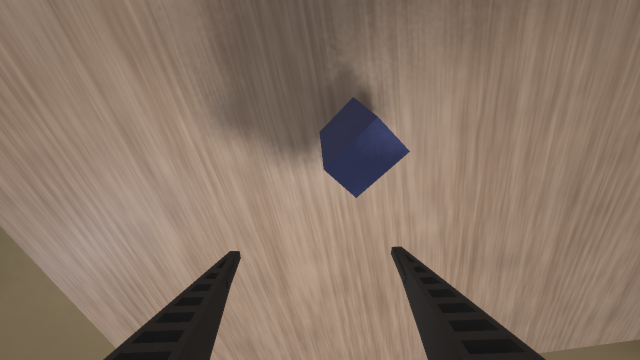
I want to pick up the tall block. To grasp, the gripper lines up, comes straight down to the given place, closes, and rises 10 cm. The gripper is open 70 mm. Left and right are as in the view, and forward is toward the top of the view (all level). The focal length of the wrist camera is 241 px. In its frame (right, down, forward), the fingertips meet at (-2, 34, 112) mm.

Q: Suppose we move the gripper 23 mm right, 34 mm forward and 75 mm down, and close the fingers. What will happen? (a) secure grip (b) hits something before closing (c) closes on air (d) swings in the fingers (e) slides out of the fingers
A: a

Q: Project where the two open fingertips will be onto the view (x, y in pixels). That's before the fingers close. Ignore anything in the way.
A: (297, 137) and (398, 136)

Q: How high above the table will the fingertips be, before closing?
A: 44 mm
